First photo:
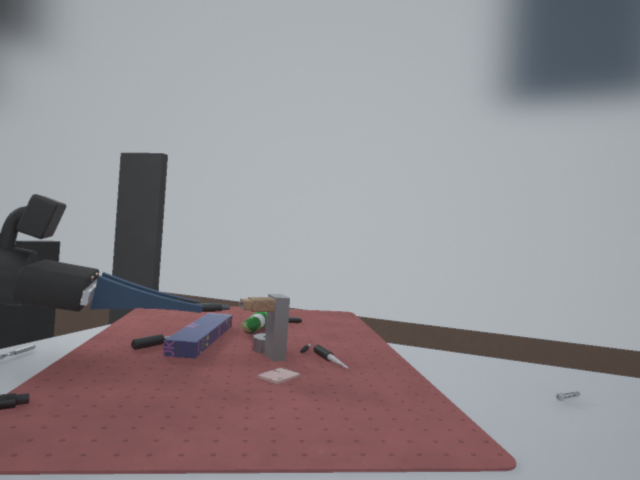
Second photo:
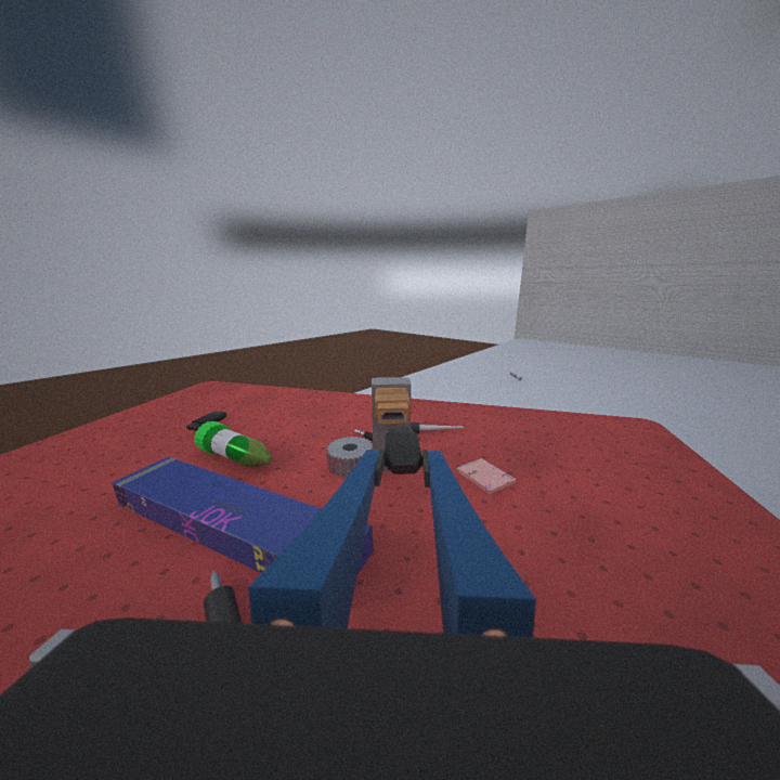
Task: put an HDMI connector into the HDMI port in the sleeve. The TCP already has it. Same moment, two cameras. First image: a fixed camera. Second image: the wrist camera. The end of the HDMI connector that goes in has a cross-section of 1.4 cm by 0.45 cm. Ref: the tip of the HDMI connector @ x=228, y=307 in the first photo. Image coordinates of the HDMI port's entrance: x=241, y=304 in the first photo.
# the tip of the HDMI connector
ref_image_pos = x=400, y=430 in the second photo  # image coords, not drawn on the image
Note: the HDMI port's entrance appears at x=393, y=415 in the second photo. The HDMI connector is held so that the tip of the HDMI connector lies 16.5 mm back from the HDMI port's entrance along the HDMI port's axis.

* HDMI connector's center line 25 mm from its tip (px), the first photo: x=206, y=307
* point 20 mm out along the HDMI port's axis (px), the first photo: x=224, y=304
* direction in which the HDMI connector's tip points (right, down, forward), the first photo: [0.91, 0.05, 0.41]
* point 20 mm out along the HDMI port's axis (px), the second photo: x=394, y=429
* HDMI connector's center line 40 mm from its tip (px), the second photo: x=404, y=467
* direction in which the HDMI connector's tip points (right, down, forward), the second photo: [-0.02, -0.33, 0.94]
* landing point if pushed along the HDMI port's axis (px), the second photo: x=399, y=419
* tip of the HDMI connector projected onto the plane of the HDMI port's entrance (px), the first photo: x=242, y=306
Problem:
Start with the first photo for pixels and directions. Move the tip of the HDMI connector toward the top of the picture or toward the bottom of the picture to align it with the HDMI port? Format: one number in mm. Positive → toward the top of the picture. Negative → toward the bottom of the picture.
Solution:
3.0
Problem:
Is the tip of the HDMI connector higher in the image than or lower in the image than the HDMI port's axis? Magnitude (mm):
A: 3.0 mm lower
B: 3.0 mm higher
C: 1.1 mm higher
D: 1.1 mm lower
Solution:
A
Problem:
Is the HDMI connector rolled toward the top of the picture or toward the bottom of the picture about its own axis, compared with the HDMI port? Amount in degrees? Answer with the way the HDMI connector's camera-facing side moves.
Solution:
0.0°
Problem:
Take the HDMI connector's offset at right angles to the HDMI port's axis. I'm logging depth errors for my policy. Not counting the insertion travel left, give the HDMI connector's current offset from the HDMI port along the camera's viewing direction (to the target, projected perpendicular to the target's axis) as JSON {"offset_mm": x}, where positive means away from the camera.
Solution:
{"offset_mm": -3.3}
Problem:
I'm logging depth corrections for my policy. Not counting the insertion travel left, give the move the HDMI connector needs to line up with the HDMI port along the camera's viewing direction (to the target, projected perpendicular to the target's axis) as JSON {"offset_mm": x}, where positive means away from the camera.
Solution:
{"offset_mm": 3.3}
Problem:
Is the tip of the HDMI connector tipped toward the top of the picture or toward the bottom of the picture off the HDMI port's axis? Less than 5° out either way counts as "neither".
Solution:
neither
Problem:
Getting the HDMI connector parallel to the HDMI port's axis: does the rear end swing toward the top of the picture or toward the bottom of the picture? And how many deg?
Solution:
up, 0.5°
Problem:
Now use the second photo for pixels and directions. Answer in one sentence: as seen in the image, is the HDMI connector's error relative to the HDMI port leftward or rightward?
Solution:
Its error is rightward.
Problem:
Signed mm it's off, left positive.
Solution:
-3.5 mm
